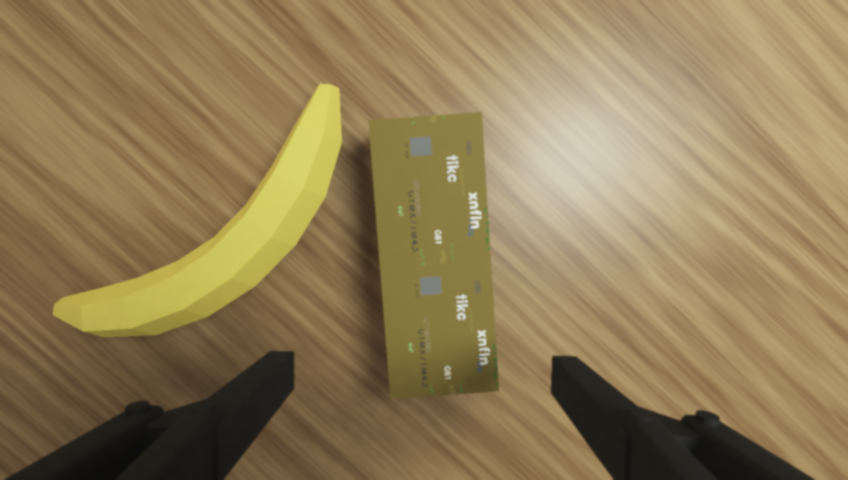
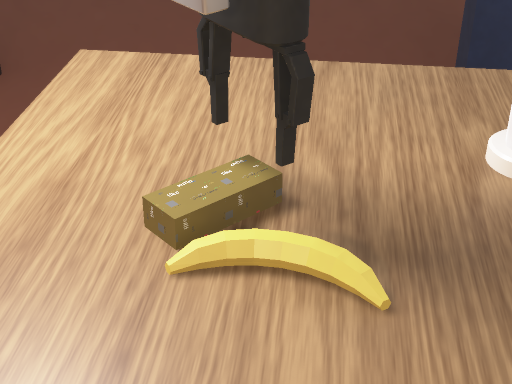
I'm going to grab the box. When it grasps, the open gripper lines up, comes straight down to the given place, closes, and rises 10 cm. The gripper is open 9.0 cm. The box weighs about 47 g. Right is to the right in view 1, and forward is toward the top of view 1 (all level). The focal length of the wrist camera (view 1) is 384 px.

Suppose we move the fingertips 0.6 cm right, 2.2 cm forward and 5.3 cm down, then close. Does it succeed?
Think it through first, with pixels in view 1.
Open fingertips: (343, 281) and (528, 284)
Their height above the table: 1.3 cm
Way in: clear.
The fingers overlap it by 1.9 cm from their tips.
Width at the pads: 4.9 cm
Once gripped, the pads press on it about 5° from head-on.
Weight: about 47 g
Center of mass: (434, 254), 1.4 cm horizontally from the middle of where it's gripped
The pads can hold that.
Answer: Yes
